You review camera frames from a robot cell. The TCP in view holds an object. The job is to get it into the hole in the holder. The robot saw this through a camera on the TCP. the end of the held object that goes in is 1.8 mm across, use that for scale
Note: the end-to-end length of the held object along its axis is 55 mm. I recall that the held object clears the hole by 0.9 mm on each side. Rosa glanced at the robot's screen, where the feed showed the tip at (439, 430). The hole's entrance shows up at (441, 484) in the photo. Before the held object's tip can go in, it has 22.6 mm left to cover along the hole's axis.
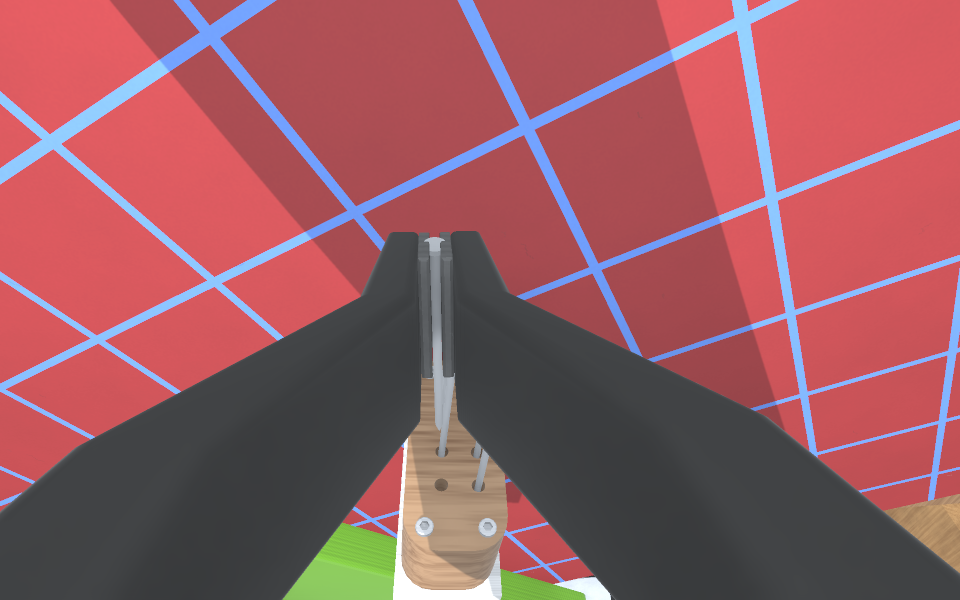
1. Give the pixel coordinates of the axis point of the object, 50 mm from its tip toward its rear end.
(435, 267)
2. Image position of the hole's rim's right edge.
(448, 485)
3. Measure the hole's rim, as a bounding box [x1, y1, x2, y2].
[434, 478, 448, 491]
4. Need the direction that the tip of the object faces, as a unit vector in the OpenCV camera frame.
[-0.04, 0.73, 0.68]
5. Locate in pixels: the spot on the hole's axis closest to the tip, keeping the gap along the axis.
(447, 436)
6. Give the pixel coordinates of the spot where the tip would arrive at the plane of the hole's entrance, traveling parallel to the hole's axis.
(433, 478)
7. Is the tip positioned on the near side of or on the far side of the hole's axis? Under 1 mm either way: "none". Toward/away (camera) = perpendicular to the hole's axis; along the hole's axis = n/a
far side
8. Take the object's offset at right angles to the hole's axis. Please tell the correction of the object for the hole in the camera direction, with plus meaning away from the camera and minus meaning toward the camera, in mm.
-1.6 mm
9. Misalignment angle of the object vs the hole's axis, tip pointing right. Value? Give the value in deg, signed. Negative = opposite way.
4.4
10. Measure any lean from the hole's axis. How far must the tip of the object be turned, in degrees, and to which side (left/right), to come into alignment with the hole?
4.4 degrees, left
